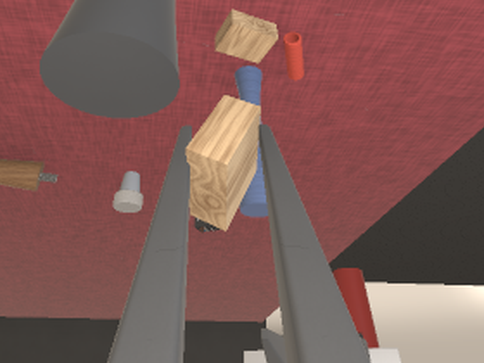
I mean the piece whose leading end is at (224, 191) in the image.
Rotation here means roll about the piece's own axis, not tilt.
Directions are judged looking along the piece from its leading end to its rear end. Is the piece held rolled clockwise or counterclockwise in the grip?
counterclockwise
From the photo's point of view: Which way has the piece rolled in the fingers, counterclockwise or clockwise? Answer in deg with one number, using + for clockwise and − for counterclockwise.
27
